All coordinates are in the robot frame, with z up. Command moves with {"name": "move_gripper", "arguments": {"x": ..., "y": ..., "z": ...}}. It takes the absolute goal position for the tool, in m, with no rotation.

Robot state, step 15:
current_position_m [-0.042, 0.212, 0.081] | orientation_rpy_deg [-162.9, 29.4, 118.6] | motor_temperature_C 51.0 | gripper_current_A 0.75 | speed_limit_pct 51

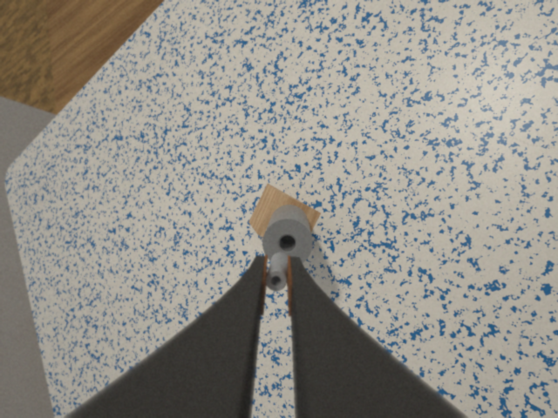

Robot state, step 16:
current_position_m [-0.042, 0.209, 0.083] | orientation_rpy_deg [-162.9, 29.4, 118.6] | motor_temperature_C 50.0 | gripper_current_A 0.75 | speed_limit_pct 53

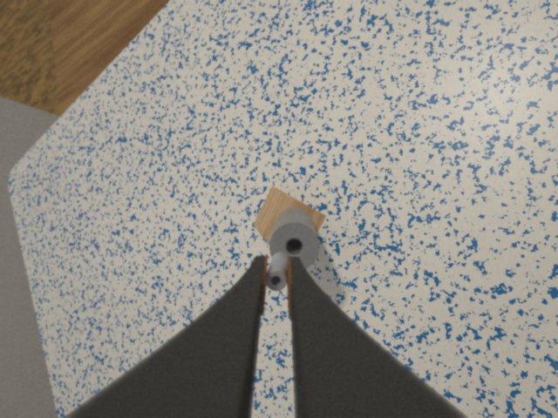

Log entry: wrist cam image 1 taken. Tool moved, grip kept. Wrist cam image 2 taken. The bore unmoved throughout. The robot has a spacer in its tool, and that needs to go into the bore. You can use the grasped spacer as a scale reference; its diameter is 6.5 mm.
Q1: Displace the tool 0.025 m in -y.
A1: {"name": "move_gripper", "arguments": {"x": -0.042, "y": 0.184, "z": 0.083}}
